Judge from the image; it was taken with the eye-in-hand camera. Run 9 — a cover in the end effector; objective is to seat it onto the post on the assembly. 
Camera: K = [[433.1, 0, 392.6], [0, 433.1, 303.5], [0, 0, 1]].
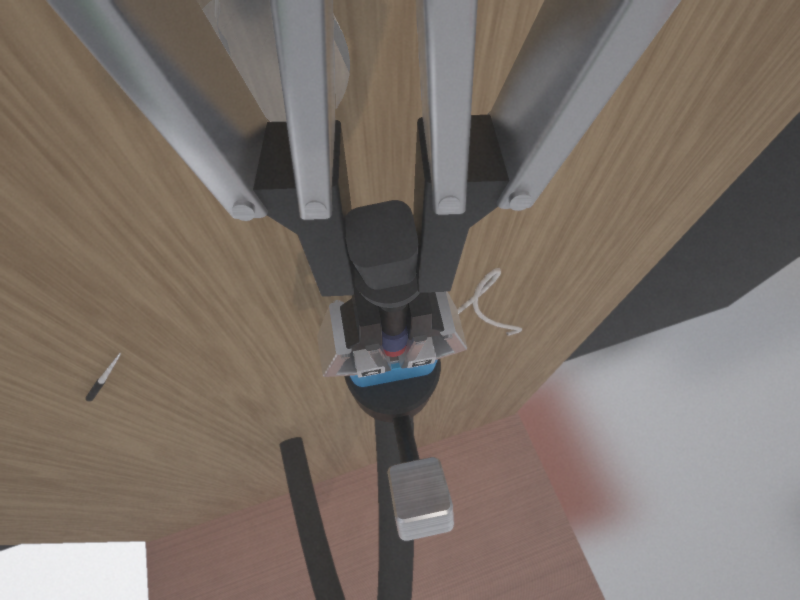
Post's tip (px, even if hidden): x=392, y=296
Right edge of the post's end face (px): x=404, y=296
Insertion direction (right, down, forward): [0.00, 0.34, 0.94]
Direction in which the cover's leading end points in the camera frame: [0.04, 0.12, 0.99]
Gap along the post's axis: 36.7 mm
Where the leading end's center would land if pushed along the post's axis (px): x=390, y=307
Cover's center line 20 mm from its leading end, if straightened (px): x=389, y=243
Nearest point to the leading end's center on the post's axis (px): x=392, y=258
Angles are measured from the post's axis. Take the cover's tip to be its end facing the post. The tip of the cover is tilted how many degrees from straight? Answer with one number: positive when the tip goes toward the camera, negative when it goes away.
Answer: -13°
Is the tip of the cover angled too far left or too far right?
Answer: Too far right
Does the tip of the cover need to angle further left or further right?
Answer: Further left
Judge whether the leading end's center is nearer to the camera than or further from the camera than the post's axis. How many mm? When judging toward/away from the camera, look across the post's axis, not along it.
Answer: 5.0 mm nearer
